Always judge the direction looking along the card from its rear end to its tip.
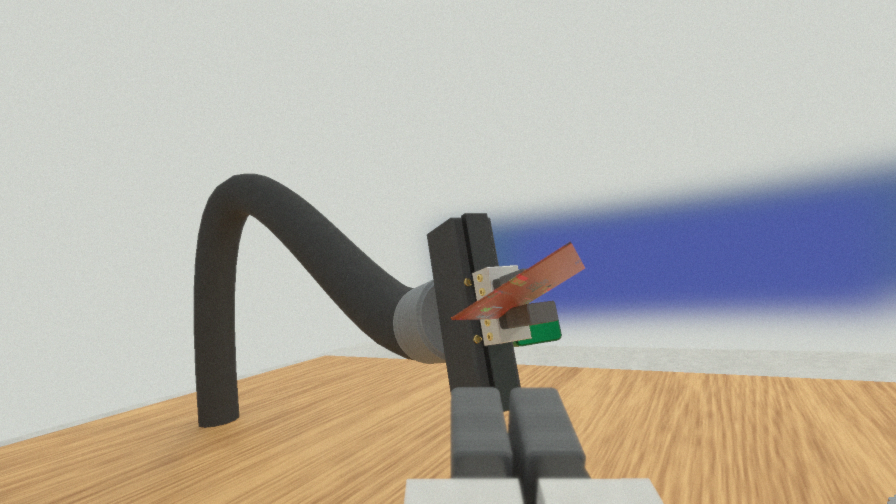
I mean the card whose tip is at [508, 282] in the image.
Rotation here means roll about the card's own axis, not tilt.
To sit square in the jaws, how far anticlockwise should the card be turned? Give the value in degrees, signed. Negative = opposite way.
+21.3
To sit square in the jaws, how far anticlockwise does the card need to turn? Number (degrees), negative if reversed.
+21.3
